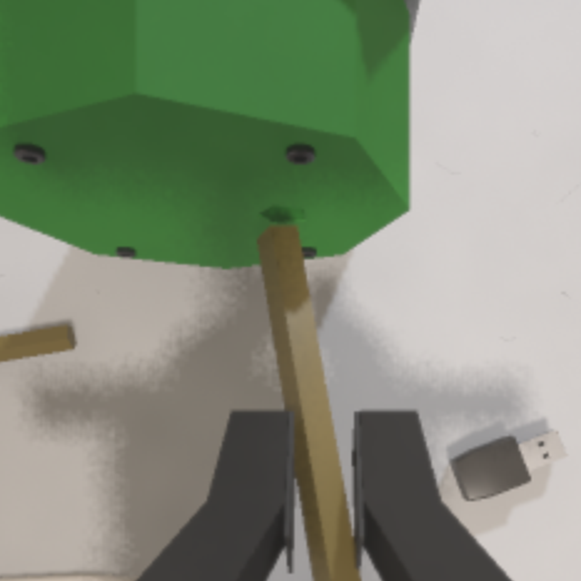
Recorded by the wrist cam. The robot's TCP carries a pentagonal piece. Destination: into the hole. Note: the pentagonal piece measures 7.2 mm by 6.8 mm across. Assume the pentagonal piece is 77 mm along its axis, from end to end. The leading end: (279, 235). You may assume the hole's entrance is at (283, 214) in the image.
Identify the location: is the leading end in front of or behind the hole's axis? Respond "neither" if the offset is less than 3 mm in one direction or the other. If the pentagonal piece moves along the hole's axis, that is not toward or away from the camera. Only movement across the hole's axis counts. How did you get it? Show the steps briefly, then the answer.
Leading end at (279, 235), hole at (283, 214)
Gap along the axis ≈ 6.6 mm
Pushed straight in, it lands at (279, 195)
Its miss has a component of 19.3 px toward the viewer
Scale that way ≈ 2.19 px/mm
Offset = 19.3 / 2.19 = 8.8 mm
Answer: In front

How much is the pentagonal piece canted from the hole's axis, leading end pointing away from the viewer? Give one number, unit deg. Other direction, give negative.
13

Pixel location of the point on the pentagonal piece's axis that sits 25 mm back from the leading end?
(304, 380)

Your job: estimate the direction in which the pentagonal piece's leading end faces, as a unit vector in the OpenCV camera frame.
[-0.17, -0.96, 0.22]

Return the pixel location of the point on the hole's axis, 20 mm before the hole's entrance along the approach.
(283, 327)

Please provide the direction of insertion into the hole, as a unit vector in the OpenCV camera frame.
[0.00, -1.00, 0.02]

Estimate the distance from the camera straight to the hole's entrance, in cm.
12.4 cm

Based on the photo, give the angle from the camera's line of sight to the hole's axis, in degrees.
70
